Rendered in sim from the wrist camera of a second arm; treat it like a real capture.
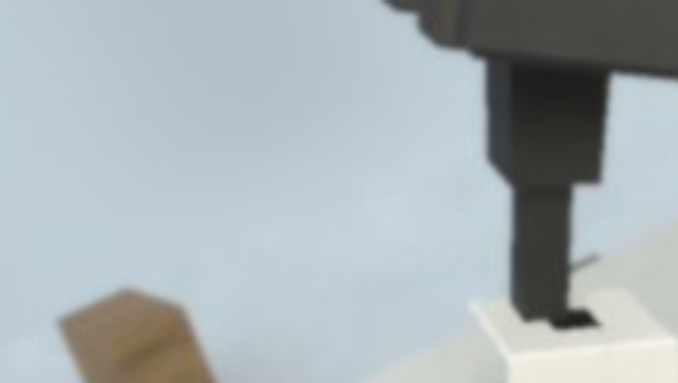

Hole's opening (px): x=570, y=319
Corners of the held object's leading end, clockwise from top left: x=509, y=303, x=553, y=301, x=568, y=320, x=522, y=322
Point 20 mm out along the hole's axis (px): x=566, y=98
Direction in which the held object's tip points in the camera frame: [-0.05, 0.96, 0.28]
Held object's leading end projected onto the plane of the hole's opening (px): x=538, y=315
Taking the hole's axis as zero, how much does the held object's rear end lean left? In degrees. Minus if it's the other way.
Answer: -3
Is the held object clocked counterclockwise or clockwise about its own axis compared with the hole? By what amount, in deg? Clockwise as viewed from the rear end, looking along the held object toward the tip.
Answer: 1° clockwise
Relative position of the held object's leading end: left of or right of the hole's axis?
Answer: Left
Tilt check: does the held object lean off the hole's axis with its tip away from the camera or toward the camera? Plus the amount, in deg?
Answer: 0°
